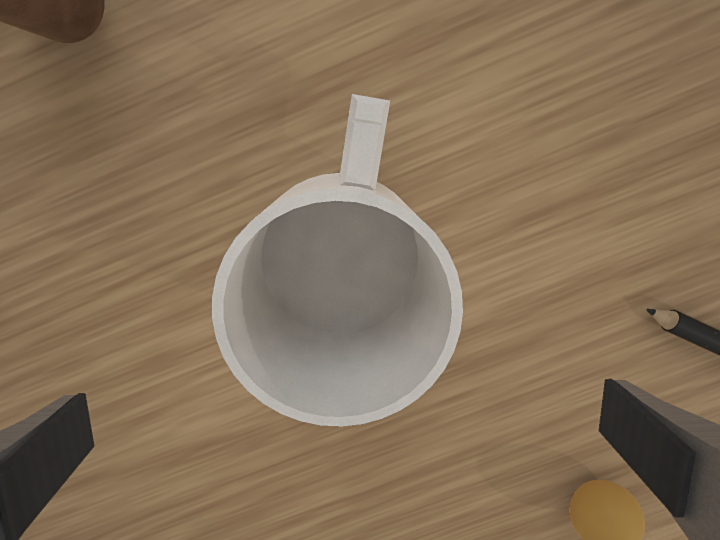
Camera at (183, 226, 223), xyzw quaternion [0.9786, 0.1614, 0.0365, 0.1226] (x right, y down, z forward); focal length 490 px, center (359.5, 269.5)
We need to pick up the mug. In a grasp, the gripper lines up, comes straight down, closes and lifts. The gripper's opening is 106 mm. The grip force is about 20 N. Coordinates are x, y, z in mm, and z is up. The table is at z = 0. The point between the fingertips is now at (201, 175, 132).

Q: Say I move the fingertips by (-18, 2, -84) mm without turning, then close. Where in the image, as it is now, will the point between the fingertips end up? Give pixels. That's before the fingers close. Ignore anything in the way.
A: (303, 273)

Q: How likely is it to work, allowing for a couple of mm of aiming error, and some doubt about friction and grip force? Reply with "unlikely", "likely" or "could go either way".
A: could go either way

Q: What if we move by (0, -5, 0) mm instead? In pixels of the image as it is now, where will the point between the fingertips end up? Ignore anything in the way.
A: (342, 431)

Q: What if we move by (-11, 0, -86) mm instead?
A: (317, 281)
